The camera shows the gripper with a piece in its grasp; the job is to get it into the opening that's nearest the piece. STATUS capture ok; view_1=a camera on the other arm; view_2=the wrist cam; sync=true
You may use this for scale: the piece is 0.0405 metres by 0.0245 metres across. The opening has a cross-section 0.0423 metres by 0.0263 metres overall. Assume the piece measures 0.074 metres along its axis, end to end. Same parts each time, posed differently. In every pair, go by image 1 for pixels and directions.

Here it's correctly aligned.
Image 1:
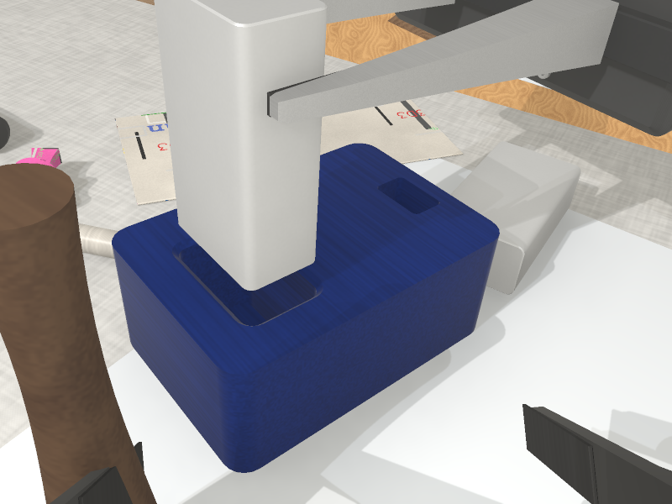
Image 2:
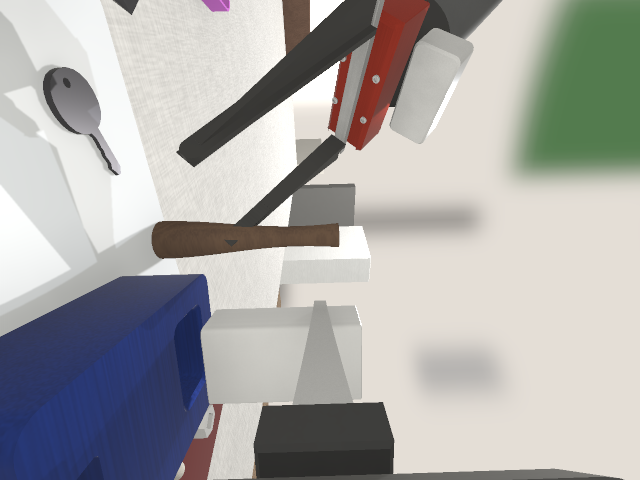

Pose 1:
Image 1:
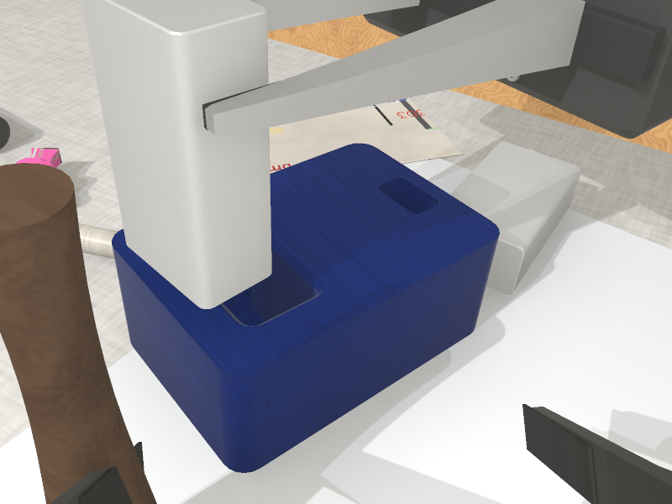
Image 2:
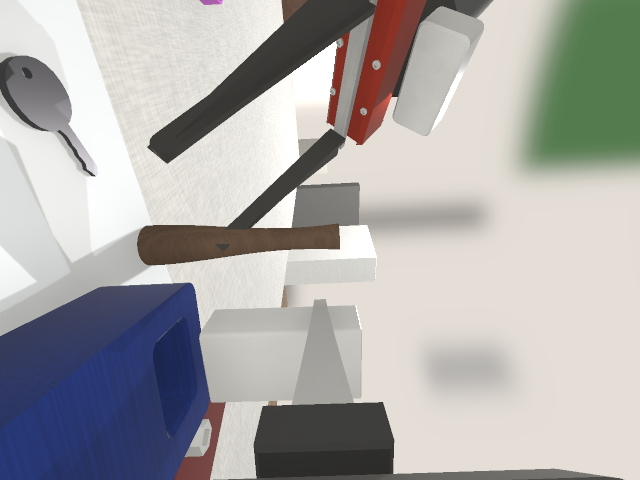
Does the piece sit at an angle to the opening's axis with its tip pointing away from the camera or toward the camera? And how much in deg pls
1° toward
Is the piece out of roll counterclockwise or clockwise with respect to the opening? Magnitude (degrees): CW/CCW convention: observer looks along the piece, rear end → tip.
5° counterclockwise
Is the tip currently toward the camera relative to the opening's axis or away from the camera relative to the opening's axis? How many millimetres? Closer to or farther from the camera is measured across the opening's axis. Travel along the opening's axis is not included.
7 mm toward
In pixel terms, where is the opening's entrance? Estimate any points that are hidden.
[246, 267]
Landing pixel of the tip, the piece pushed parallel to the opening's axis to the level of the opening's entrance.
[200, 285]

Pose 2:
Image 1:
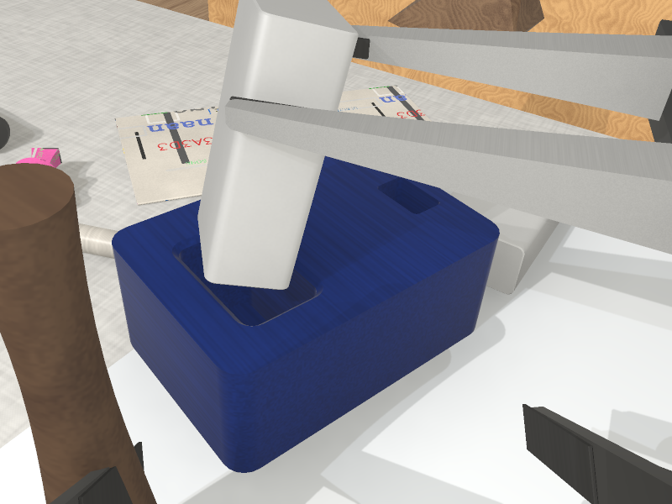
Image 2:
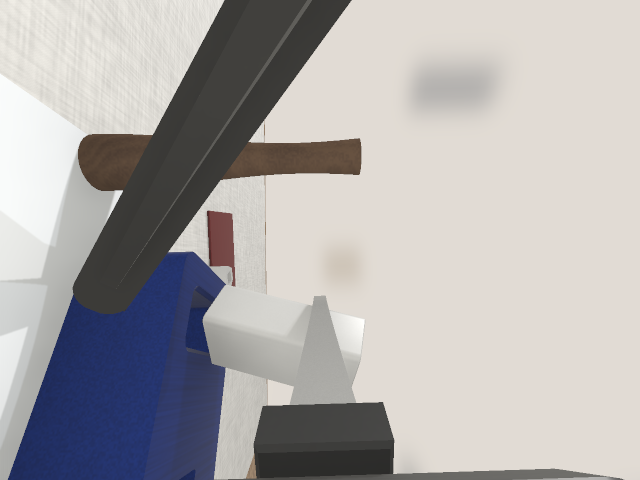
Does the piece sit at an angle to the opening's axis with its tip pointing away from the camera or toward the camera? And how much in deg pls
8° toward
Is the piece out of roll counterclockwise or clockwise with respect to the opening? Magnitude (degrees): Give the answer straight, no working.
28° clockwise
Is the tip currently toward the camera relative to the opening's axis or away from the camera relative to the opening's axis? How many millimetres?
2 mm away
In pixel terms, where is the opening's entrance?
[246, 267]
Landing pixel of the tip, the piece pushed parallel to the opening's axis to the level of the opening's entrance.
[241, 262]

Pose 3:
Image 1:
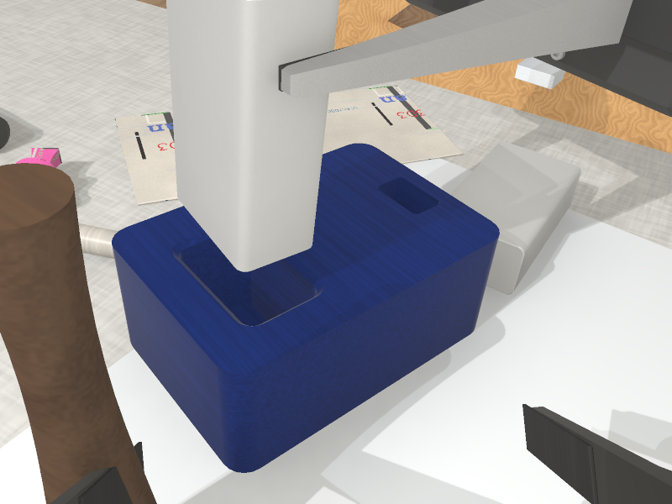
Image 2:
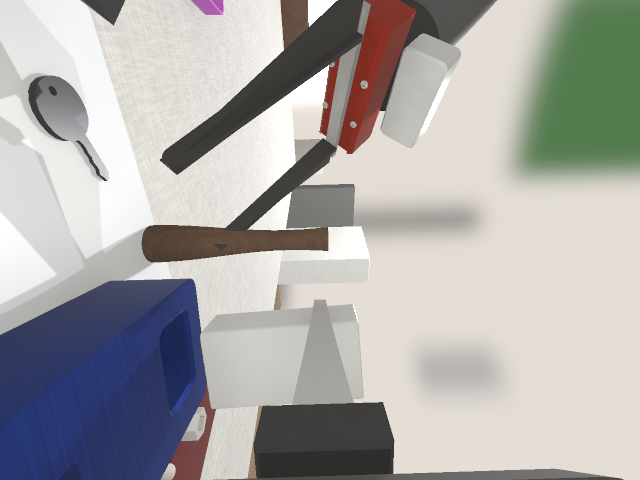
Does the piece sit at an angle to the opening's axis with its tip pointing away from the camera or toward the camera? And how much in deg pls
2° away
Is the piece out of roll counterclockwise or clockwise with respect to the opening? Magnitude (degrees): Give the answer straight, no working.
4° clockwise
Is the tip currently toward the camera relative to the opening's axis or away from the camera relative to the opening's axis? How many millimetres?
0 mm
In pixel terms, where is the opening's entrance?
[246, 267]
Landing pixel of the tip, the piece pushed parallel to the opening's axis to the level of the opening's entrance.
[244, 266]

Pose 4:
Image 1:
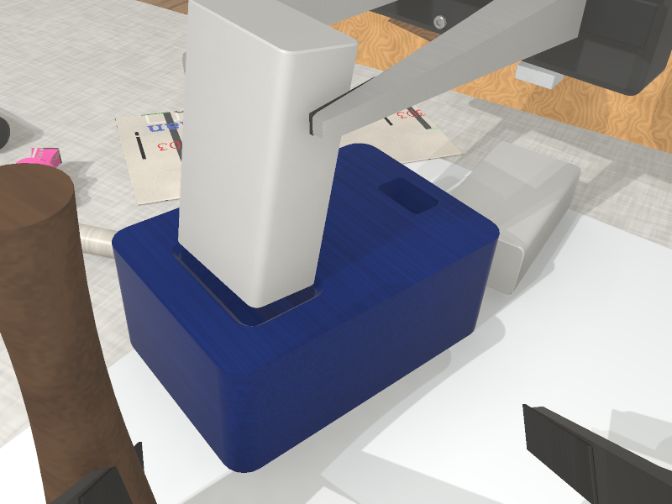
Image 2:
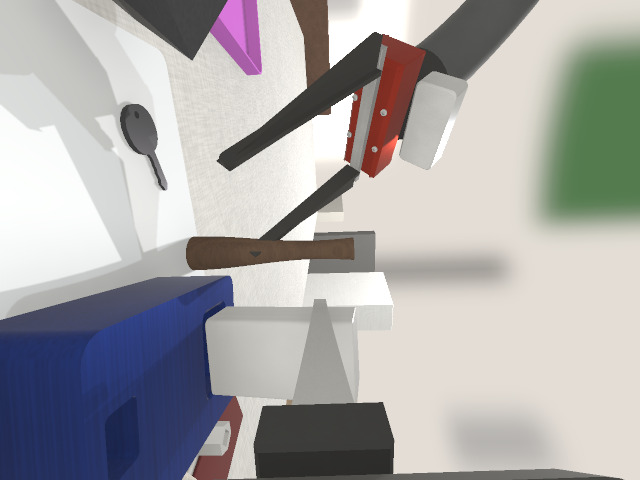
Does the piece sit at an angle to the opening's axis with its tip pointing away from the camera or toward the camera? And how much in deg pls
3° toward
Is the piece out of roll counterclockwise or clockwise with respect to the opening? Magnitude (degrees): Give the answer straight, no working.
3° counterclockwise
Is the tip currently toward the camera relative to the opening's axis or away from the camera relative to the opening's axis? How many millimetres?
1 mm away
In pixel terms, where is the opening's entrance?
[246, 267]
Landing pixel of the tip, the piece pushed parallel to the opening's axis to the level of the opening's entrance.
[245, 266]
